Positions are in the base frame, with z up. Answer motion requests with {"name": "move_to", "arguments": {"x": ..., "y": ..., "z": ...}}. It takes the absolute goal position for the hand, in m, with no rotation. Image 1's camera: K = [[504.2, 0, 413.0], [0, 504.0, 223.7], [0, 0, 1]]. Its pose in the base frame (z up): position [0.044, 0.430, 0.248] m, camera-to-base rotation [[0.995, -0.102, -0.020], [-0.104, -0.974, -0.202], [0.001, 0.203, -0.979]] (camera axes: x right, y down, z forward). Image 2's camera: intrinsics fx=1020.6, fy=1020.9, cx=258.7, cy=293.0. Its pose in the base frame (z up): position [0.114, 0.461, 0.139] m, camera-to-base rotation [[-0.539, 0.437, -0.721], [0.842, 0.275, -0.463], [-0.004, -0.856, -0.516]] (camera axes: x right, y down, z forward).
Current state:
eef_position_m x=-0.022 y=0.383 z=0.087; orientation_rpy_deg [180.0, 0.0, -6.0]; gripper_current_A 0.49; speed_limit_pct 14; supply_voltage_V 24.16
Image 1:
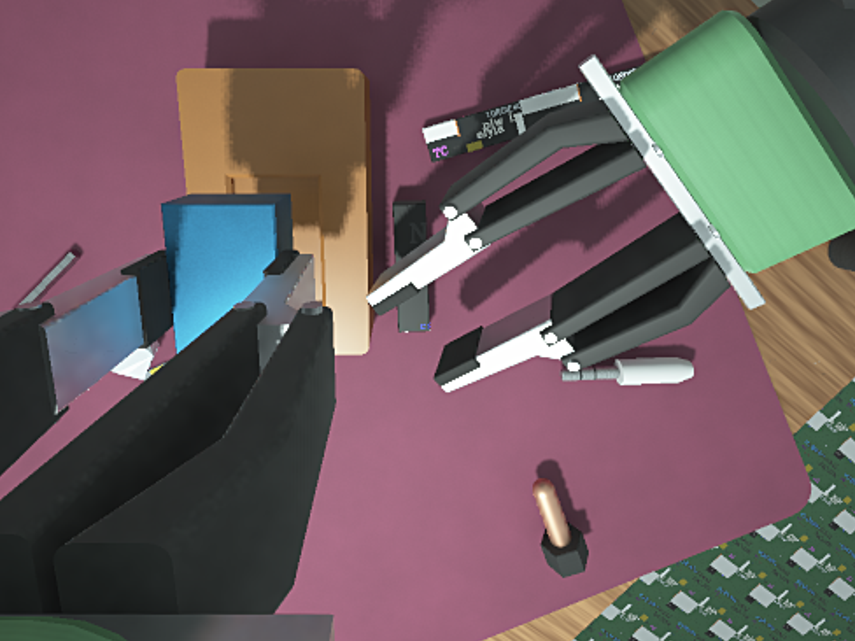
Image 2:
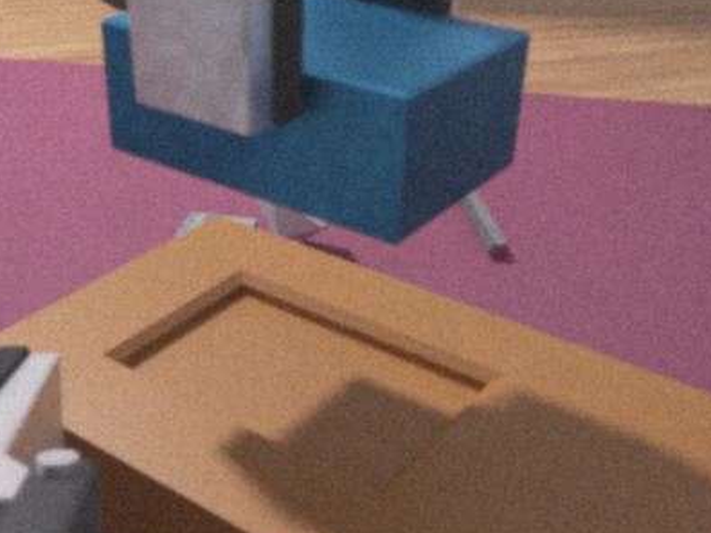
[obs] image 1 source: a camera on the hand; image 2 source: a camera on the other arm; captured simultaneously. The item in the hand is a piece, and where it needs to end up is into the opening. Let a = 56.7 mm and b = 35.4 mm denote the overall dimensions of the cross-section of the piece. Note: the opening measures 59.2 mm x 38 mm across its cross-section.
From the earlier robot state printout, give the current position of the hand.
x=-0.022 y=0.383 z=0.087
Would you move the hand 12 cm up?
{"name": "move_to", "arguments": {"x": -0.022, "y": 0.383, "z": 0.207}}
